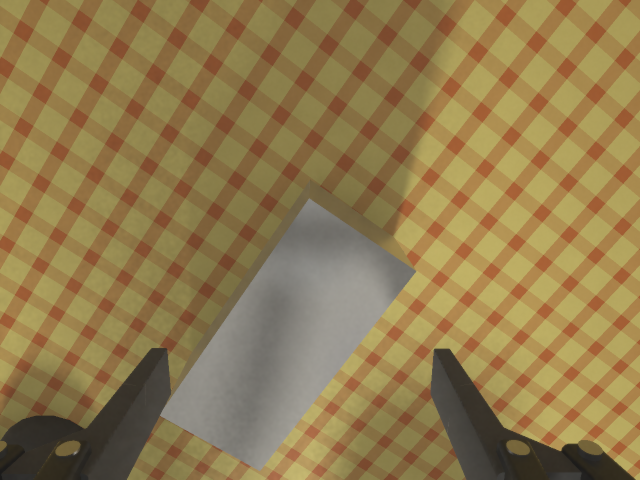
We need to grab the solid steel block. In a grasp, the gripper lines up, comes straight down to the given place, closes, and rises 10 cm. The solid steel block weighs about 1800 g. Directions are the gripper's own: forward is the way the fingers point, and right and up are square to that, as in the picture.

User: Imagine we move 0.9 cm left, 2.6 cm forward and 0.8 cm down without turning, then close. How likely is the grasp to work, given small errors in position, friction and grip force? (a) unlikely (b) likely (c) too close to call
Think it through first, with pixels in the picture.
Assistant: Open fingertips: (167, 353) and (388, 354)
Their height above the table: 5.0 cm
Way in: clear.
Between the pads: nothing. They close 0.2 cm short of it.
Answer: a
